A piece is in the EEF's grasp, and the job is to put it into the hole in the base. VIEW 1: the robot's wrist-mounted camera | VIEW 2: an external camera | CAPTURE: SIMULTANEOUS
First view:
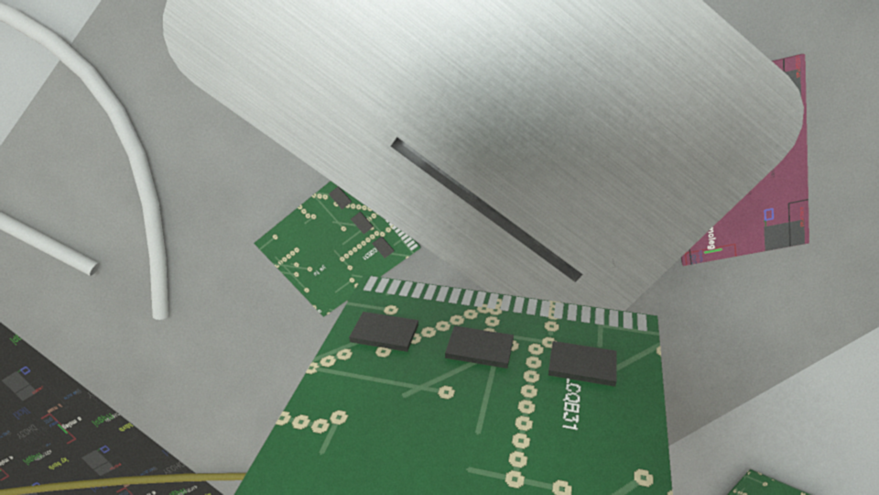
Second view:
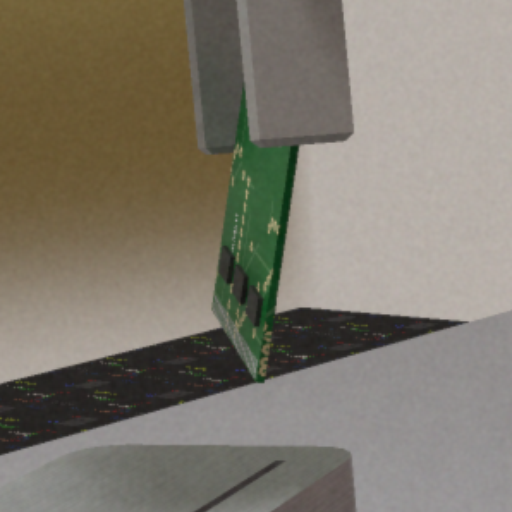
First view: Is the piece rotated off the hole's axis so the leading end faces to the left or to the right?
Right
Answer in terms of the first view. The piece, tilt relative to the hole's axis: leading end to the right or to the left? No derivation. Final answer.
Right
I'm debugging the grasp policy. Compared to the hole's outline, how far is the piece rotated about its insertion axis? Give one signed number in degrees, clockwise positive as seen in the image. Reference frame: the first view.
-35°
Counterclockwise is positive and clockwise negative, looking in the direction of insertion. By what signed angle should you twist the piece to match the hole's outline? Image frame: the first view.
-35°
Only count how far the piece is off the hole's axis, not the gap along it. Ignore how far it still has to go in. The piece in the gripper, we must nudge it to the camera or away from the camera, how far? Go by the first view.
To the camera, 3.8 mm.
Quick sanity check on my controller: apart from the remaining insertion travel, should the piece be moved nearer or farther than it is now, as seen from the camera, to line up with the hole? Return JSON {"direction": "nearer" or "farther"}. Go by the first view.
{"direction": "nearer"}
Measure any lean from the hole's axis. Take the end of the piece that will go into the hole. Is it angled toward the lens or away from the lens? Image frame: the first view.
Toward the lens
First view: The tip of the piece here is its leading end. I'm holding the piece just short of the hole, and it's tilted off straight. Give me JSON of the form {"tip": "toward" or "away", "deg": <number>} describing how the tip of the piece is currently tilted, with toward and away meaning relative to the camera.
{"tip": "toward", "deg": 11}
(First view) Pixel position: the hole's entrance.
(489, 212)
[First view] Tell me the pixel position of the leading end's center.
(502, 297)
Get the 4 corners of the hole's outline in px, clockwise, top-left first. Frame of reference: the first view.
(396, 136), (583, 274), (575, 282), (390, 146)
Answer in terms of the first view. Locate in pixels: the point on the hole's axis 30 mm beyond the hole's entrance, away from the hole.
(485, 279)
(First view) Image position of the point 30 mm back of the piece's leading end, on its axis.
(461, 458)
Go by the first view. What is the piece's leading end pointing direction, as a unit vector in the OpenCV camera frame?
[0.25, -0.56, 0.79]
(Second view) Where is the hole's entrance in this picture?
(233, 490)
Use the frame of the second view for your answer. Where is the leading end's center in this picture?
(236, 345)
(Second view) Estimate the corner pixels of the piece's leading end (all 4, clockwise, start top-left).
(211, 311), (219, 311), (263, 383), (255, 382)
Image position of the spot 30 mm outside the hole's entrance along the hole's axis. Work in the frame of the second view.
(219, 342)
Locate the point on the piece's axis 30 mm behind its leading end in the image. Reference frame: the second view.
(257, 198)
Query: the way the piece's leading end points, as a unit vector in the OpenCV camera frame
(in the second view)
[-0.18, 0.95, 0.27]
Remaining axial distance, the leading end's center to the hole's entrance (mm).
28.4 mm
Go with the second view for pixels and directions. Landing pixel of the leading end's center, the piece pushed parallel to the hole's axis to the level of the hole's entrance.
(249, 484)
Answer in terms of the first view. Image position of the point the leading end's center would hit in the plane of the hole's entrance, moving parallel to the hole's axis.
(502, 230)
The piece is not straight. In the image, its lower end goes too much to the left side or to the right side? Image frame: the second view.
left
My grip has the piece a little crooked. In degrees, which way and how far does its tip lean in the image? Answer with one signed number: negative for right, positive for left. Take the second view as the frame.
13°
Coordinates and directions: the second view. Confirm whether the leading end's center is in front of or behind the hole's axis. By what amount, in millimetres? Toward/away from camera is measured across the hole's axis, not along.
Behind, 3.4 mm
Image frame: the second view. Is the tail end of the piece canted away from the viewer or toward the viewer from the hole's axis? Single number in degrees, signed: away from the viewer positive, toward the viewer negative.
-7
